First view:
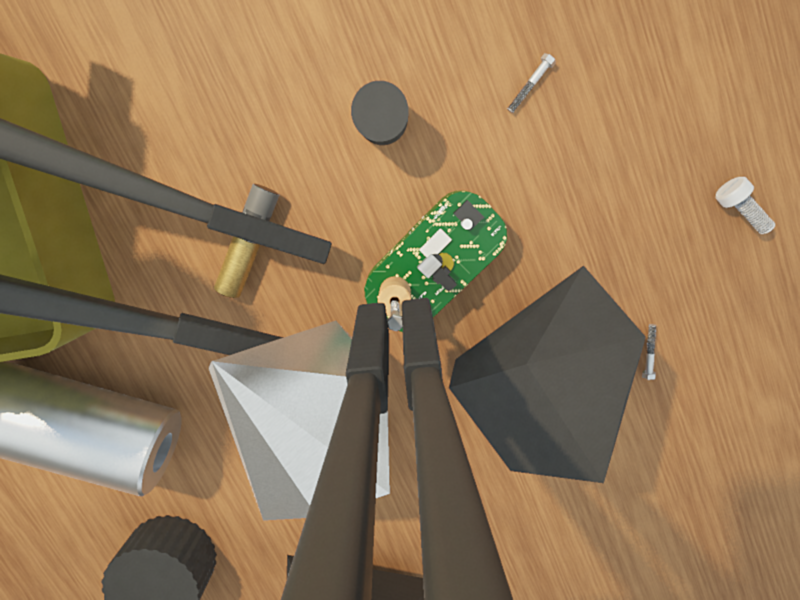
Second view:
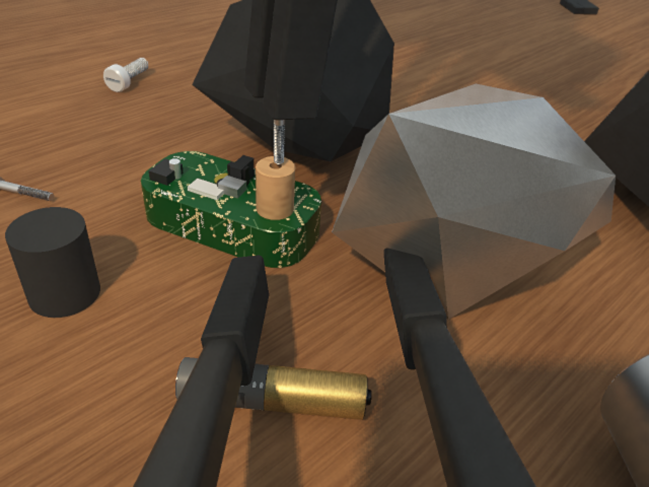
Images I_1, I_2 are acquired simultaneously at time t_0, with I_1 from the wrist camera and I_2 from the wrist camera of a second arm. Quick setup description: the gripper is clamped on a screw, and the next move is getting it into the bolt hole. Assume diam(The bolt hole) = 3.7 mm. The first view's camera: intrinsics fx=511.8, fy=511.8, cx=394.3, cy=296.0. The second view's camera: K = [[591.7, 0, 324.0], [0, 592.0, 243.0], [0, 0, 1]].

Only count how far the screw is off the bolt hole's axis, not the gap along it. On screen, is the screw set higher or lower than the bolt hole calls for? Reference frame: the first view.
lower
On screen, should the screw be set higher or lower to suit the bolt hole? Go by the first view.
higher
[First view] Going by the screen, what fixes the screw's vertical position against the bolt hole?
Bring it higher
